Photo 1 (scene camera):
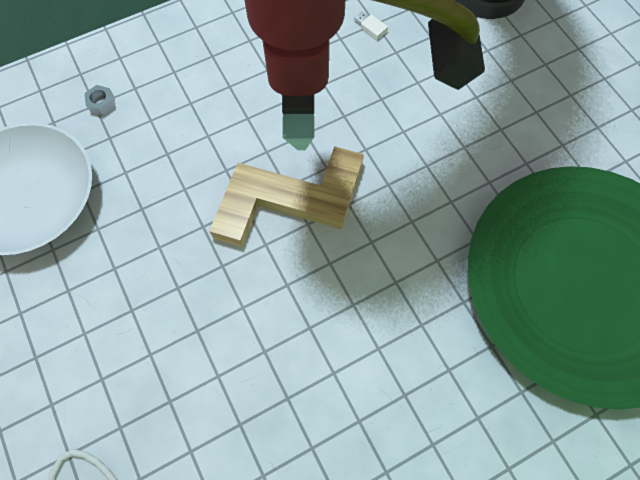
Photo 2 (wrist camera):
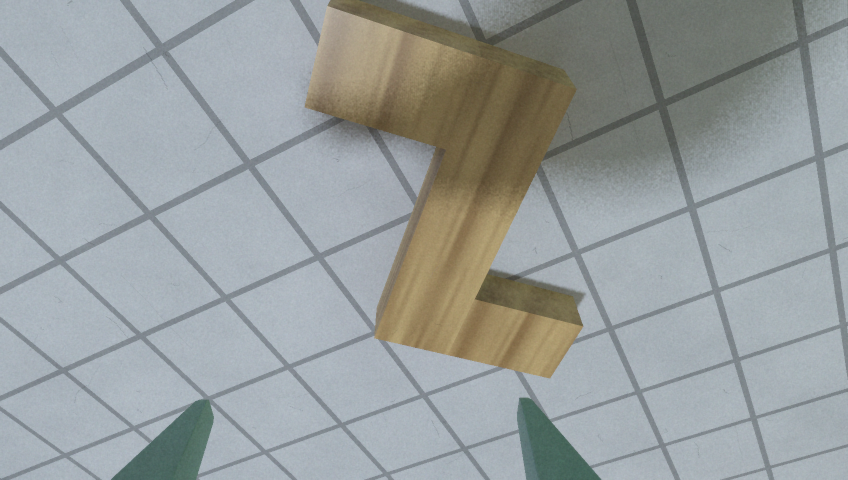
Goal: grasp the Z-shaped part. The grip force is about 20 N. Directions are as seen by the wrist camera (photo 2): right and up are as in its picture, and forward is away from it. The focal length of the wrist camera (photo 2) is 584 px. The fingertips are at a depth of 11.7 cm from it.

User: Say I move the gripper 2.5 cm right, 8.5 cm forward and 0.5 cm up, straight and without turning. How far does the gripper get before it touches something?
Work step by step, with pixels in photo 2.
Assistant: Path of the gripper's tip: [365, 407] to [462, 323]
Height above the table: 10.5 cm to 3.2 cm
Nothing is in the way.
Answer: All the way

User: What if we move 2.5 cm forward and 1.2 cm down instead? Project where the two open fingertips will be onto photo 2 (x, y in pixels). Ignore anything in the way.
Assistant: [249, 427] and [501, 426]
